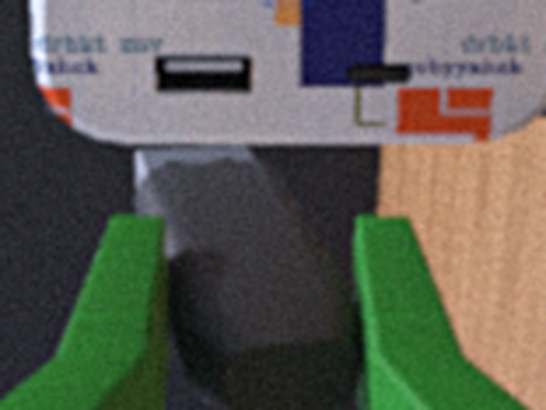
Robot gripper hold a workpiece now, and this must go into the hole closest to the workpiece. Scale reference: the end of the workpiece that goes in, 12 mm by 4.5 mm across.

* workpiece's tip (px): (191, 166)
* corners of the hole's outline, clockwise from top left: (154, 55), (251, 55), (251, 92), (155, 92)
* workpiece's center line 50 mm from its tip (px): (283, 362)
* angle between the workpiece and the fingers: 11°
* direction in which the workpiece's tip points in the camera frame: [-0.19, -0.29, 0.94]
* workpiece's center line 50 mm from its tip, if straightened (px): (165, 367)
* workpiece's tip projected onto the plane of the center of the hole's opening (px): (203, 75)

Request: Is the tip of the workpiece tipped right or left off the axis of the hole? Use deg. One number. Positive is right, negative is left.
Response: -11

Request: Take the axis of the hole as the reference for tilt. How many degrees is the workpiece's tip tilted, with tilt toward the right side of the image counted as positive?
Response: -11°
